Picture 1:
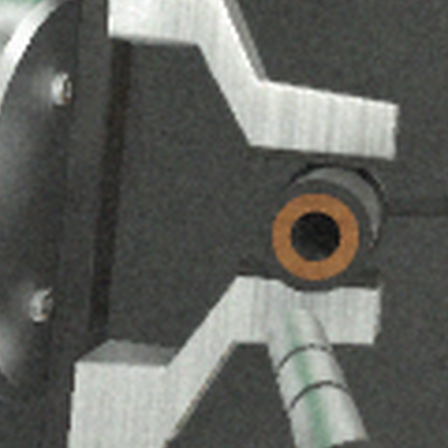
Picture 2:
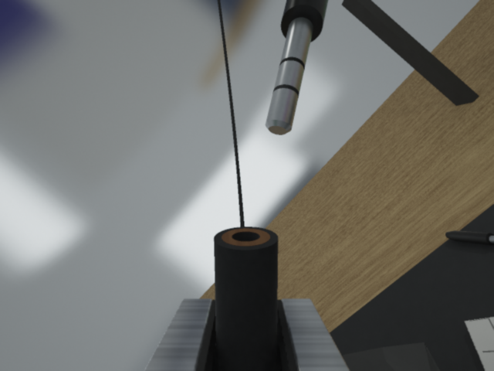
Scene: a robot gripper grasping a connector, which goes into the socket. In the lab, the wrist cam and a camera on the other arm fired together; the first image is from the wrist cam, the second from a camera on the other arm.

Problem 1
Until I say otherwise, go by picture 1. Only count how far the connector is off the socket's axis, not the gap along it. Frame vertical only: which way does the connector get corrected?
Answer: Toward the top

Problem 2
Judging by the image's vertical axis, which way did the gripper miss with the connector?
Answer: Down

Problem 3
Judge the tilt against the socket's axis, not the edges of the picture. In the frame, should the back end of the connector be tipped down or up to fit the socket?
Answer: up
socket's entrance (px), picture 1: (315, 236)
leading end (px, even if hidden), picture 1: (293, 331)
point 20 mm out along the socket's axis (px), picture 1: (299, 256)
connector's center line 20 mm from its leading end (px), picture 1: (328, 430)
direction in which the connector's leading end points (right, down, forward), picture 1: [-0.30, -0.26, 0.92]
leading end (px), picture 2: (277, 130)
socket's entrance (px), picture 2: (245, 236)
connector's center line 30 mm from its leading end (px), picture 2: (301, 26)
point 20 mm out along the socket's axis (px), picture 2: (245, 154)
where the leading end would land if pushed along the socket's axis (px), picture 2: (276, 235)
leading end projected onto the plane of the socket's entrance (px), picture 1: (315, 291)

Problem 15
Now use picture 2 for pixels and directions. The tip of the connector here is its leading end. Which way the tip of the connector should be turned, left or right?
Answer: It should be turned to the right.
